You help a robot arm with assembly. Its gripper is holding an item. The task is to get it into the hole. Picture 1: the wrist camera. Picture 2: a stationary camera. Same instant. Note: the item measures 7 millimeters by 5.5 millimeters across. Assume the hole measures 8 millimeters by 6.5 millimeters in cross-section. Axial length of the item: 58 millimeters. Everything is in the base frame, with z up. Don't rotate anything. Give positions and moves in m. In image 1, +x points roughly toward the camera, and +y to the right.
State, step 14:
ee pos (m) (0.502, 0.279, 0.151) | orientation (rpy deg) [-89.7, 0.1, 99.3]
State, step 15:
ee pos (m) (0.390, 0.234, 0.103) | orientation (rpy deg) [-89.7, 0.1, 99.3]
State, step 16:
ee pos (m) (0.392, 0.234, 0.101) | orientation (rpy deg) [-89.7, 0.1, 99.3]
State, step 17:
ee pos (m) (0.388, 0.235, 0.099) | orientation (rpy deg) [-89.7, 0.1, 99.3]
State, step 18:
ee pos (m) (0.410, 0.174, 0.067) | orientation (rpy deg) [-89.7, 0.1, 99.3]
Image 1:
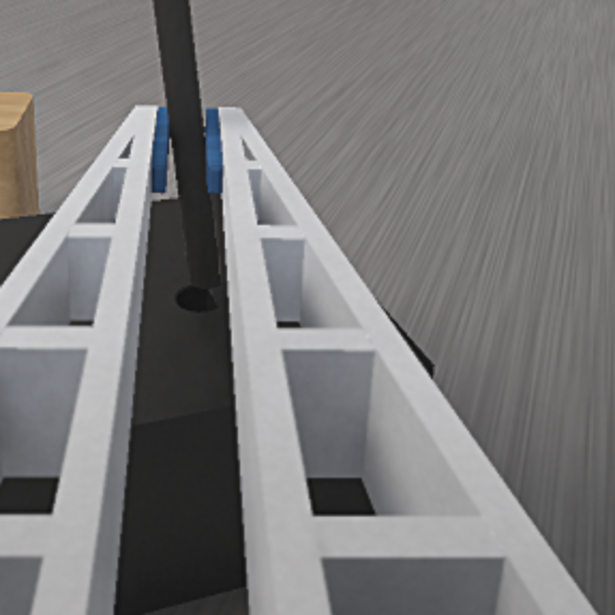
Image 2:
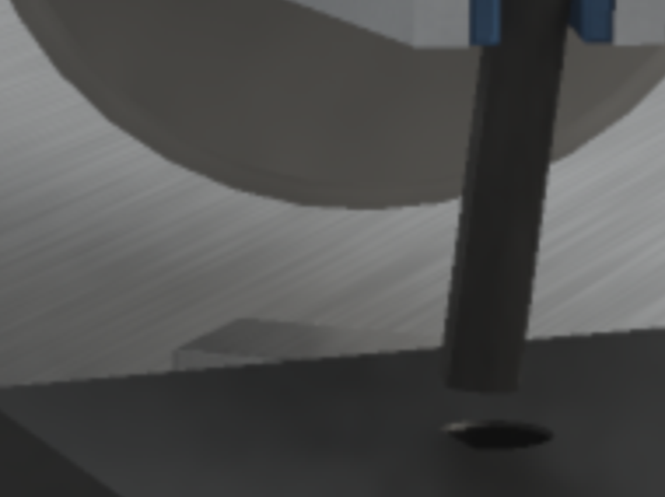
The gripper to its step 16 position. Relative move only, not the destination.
(-0.018, 0.060, 0.034)
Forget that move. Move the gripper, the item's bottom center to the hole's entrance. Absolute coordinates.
(0.411, 0.172, 0.063)
